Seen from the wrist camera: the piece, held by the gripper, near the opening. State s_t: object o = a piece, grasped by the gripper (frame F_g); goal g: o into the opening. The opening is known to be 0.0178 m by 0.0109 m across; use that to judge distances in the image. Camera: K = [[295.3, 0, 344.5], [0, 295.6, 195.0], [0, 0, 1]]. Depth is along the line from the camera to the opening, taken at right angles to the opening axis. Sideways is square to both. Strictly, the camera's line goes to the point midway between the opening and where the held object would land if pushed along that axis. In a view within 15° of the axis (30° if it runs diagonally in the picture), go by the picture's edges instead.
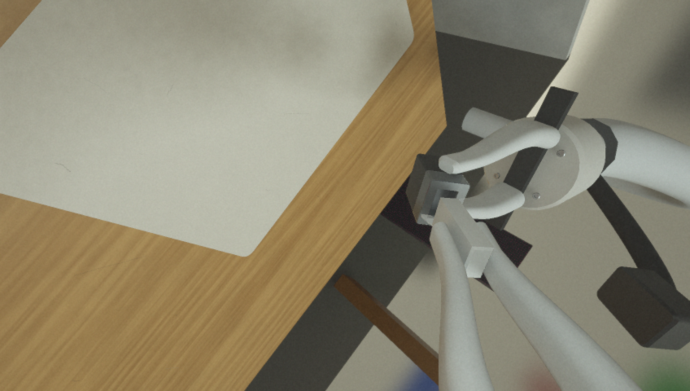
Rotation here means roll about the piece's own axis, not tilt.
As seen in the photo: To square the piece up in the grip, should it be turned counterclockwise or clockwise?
counterclockwise
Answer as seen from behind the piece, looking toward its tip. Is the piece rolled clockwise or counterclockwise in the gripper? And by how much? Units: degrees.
clockwise, 6°
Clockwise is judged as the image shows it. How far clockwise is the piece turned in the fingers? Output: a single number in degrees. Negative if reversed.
+6
